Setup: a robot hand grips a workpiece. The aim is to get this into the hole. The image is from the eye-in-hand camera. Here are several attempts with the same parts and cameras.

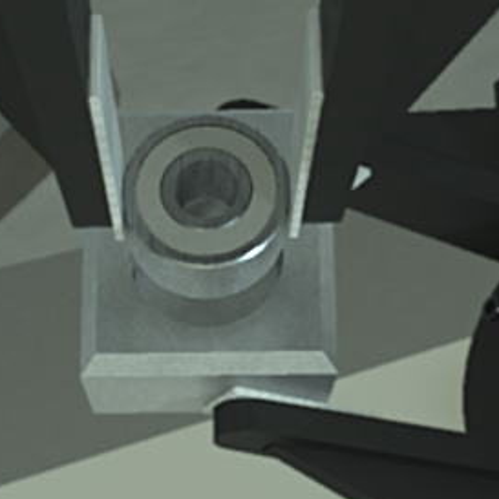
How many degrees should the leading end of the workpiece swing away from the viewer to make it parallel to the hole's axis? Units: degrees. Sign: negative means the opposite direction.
0
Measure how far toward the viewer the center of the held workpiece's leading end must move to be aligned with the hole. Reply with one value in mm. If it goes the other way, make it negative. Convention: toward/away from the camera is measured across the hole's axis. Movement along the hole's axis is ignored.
0
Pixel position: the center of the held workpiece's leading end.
(206, 224)

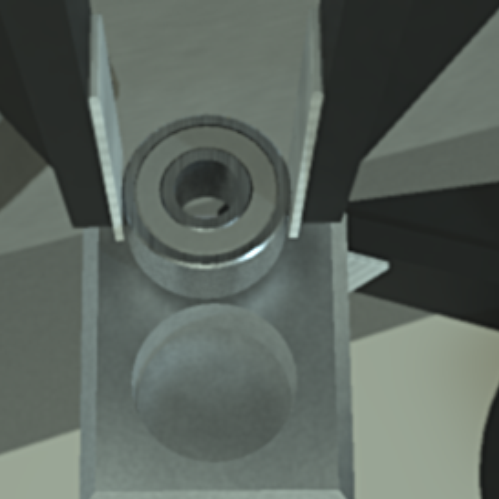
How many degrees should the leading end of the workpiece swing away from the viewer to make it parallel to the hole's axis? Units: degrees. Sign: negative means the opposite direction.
2
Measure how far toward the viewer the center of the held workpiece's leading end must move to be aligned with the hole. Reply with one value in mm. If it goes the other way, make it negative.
19
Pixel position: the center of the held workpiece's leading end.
(206, 224)

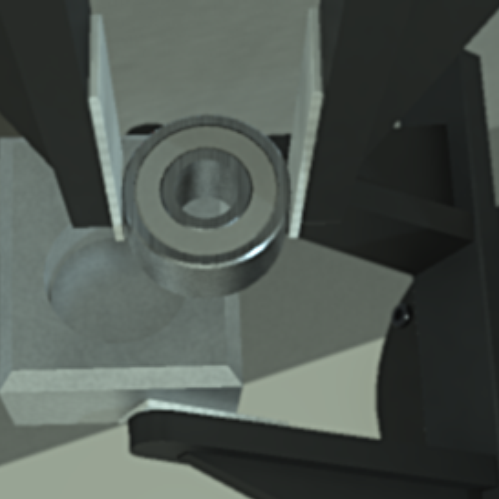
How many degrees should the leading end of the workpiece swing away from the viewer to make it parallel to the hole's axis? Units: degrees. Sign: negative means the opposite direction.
0
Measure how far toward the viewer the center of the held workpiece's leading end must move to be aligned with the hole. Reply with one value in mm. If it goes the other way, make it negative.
0
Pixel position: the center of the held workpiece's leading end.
(206, 224)
